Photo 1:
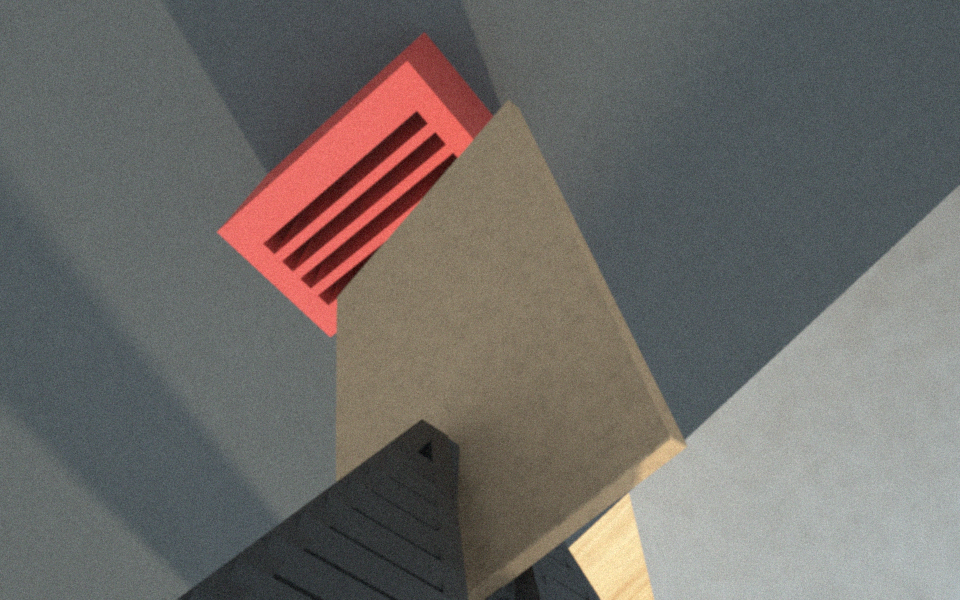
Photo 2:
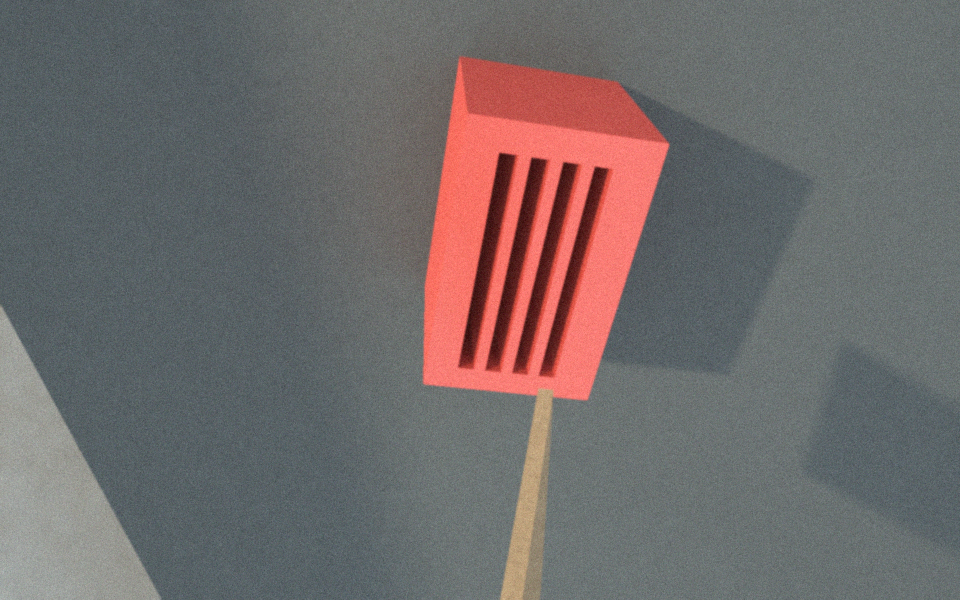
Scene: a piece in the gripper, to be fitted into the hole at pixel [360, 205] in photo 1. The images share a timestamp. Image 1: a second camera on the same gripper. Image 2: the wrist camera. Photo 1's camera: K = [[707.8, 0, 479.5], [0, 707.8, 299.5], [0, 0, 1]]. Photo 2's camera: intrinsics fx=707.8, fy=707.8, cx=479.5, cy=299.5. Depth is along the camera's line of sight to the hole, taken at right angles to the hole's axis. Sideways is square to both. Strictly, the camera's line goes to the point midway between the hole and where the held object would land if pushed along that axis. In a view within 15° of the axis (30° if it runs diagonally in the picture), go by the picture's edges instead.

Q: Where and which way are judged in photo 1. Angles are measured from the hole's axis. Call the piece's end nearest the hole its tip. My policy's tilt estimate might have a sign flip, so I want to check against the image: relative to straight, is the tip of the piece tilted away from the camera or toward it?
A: The tip is tilted toward the camera.
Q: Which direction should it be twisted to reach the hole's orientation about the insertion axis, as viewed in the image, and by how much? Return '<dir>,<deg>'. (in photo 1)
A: clockwise,10
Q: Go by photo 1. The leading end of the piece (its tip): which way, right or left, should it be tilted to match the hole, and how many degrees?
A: Right, 13°
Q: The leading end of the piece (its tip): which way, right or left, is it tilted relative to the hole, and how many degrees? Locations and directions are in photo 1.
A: Left, 13°
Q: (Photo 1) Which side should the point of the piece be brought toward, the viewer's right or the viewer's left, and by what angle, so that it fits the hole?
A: The viewer's right, 13°
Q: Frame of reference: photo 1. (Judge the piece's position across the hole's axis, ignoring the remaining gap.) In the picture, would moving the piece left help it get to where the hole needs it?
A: Yes
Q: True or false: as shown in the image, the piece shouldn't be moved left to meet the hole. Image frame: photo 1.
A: False
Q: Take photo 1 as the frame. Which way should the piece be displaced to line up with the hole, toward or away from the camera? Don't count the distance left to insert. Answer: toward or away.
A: away
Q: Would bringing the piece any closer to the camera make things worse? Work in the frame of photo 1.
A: Yes
